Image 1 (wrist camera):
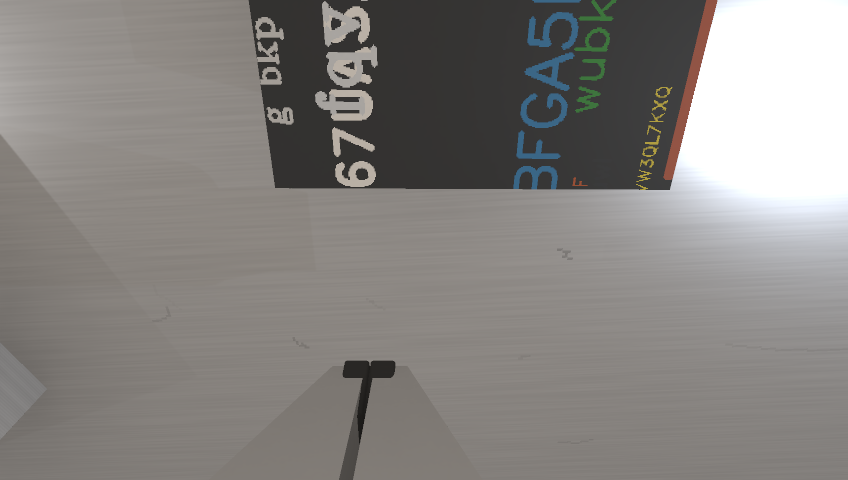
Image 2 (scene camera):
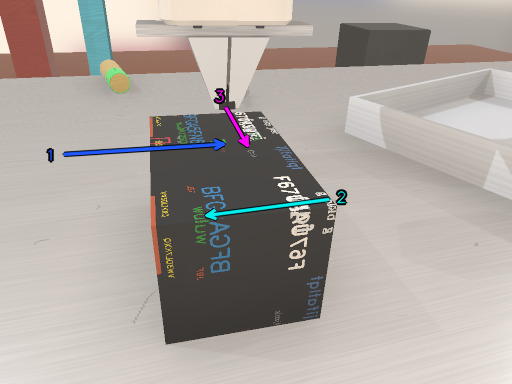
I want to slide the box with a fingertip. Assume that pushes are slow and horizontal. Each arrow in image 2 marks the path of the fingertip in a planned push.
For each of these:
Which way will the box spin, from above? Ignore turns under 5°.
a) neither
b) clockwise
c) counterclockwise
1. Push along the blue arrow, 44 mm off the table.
b
